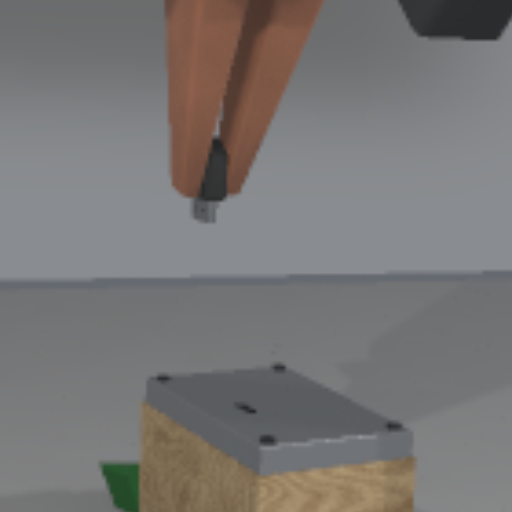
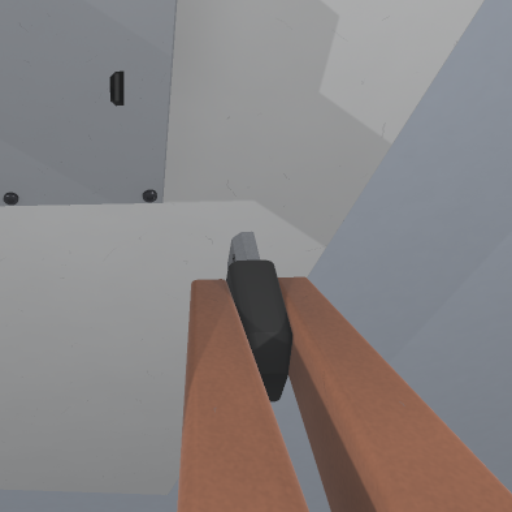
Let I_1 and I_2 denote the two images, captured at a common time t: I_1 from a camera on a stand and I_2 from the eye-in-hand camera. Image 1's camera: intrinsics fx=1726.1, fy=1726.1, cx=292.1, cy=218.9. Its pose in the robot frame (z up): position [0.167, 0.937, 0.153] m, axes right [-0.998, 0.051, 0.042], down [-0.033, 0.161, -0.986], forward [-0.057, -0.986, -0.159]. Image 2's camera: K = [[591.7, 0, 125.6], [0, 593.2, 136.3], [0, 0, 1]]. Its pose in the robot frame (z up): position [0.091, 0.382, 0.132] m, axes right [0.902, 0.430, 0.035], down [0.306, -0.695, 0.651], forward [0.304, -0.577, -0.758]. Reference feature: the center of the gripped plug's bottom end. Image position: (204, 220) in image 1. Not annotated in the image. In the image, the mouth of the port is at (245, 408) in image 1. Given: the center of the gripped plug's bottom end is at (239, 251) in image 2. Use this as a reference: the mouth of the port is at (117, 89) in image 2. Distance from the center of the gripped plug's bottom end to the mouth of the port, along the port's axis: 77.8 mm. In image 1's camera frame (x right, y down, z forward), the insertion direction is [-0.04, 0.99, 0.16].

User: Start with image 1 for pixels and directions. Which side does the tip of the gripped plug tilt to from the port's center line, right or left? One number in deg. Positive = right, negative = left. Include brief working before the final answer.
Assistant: Tip at (204, 220)
20 mm back along its center line: (207, 167)
If it were straight, that would be at (206, 167)
The difference has a component of 0.3 px right
At about 2.69 px/mm, that's 0.3 / 2.69 = 0.1 mm
Its tail end leans asin(0.1 / 20) = 0° that way
So: 0
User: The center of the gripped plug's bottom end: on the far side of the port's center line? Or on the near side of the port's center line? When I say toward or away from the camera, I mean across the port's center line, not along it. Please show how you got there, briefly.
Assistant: Image 1: tip at (204, 220), port at (245, 408)
Image 2: tip at (239, 251), port at (117, 89)
Let g be the gap along the axis, d the offset away from image 1's camera, and s the offset to the right in image 1
s ≈ -18.2 mm
In image 1 it looks 69.2 mm out along the axis: 0.96 g + 0.27 d = 69.2
In image 2 it looks 37.5 mm out along the axis: 0.59 g + 0.71 d - 0.38 s = 37.5
Solving: g = 78.3 mm, d = -22.0 mm
So: Near side
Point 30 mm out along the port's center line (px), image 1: (248, 334)
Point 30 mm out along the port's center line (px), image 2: (119, 148)
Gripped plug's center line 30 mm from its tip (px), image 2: (266, 379)
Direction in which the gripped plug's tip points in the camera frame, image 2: [-0.03, -0.65, 0.76]
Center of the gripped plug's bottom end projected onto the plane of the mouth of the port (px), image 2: (196, 60)
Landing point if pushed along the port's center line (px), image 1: (198, 421)
